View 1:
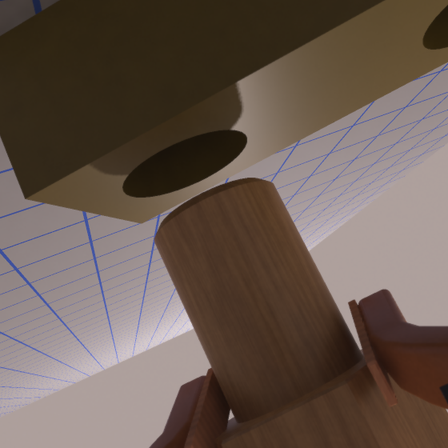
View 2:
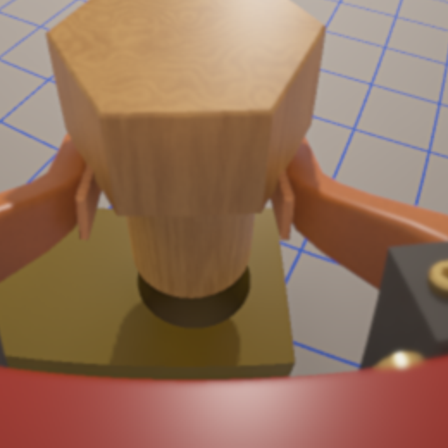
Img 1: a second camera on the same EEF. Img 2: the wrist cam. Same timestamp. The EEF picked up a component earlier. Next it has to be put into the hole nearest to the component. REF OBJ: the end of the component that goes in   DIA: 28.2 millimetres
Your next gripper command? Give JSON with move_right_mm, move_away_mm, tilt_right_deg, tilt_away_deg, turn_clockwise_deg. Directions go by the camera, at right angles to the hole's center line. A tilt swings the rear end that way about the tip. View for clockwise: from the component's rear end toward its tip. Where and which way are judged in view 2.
{"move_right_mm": 0.8, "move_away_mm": -1.9, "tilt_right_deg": 1, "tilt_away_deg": 2, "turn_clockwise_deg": 0}

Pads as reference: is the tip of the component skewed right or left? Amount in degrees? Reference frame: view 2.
1° right

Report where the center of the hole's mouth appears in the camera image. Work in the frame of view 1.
(186, 165)

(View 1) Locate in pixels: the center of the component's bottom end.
(212, 206)

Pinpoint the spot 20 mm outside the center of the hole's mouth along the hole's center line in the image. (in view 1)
(225, 249)

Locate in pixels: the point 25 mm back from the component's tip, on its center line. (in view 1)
(263, 312)

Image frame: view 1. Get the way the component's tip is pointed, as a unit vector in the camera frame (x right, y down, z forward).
[-0.45, -0.87, 0.20]

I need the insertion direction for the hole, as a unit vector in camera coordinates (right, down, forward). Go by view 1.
[-0.43, -0.89, 0.17]

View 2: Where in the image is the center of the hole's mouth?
(194, 279)

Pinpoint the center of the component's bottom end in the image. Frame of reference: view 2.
(191, 251)

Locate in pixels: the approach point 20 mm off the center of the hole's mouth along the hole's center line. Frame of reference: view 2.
(195, 233)

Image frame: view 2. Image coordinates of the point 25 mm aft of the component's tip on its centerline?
(189, 186)

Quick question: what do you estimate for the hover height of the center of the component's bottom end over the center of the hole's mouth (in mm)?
10.1

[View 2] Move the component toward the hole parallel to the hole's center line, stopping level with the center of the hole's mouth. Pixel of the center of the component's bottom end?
(191, 272)

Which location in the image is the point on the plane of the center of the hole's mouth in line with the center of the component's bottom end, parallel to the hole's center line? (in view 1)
(193, 165)

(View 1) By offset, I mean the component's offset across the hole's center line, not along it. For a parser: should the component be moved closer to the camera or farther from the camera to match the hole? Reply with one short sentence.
It should be moved closer to the camera.
